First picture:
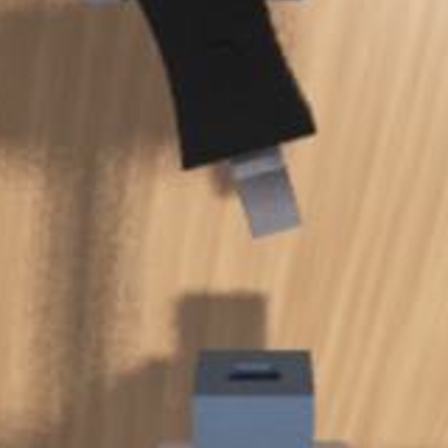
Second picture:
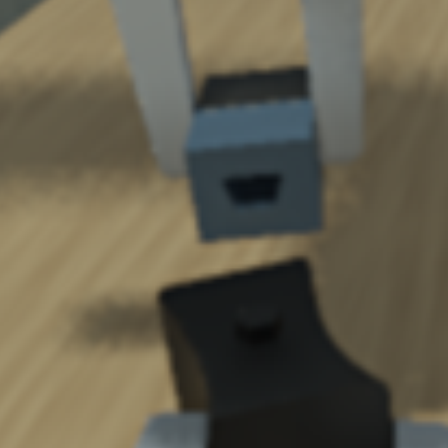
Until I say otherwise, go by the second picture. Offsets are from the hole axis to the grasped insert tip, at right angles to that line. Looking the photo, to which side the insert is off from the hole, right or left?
Left

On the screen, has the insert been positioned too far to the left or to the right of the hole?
It has been positioned too far to the left.

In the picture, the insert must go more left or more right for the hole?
More right

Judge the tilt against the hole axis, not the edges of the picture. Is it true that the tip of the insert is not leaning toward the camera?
Yes

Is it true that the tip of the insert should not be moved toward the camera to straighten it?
No

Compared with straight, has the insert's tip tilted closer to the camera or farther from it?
Farther from the camera.

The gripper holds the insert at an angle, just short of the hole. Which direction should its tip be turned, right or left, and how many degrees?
Right, 15 degrees

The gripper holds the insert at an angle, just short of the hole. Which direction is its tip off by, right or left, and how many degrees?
Left, 15 degrees

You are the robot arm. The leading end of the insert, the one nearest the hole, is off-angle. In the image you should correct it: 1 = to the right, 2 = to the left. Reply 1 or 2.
1

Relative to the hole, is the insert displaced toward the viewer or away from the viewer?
Away from the viewer

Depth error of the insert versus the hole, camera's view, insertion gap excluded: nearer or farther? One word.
farther
